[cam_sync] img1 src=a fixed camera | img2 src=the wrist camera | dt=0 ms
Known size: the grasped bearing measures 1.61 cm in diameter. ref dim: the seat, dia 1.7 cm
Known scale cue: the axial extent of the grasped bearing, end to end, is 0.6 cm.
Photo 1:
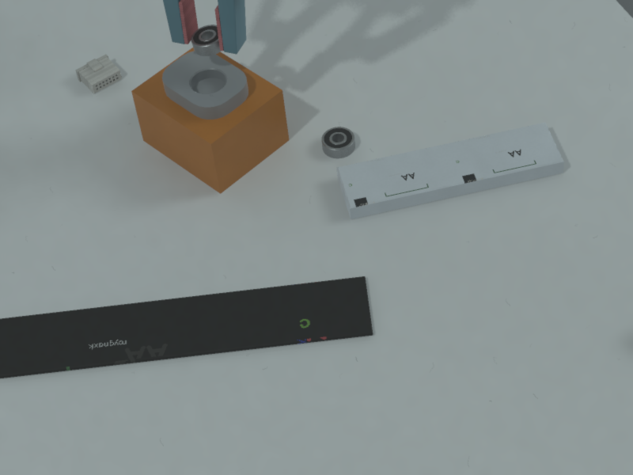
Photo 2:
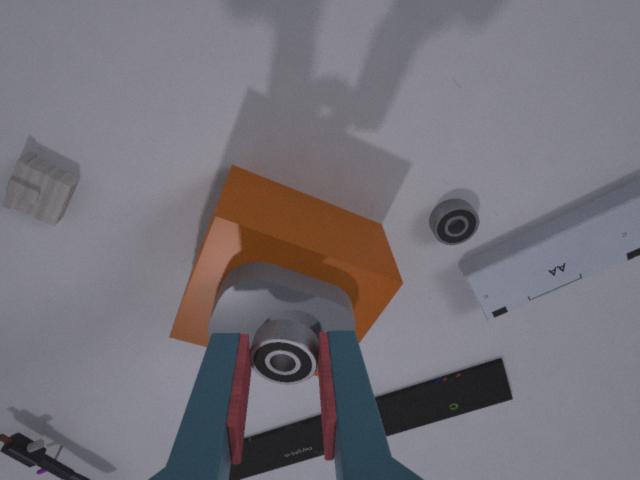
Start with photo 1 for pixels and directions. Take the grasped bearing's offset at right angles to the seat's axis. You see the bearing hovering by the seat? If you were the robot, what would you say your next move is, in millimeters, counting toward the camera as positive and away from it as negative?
+9.5 mm

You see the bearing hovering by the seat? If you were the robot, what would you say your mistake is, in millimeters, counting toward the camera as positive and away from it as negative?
-9.5 mm

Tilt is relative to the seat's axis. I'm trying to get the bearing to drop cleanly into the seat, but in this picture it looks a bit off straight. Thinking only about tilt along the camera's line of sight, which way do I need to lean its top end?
Toward the camera

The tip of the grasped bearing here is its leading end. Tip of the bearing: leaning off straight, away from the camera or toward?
Toward

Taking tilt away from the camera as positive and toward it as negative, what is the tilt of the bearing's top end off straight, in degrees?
+4°

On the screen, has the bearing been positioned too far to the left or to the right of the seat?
It has been positioned too far to the right.

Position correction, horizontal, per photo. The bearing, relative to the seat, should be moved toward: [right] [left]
Left

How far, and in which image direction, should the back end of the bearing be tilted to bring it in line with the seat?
7° to the right

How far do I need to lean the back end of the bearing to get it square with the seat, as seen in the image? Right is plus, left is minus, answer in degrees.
7°

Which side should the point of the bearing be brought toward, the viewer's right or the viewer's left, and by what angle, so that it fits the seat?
The viewer's left, 7°
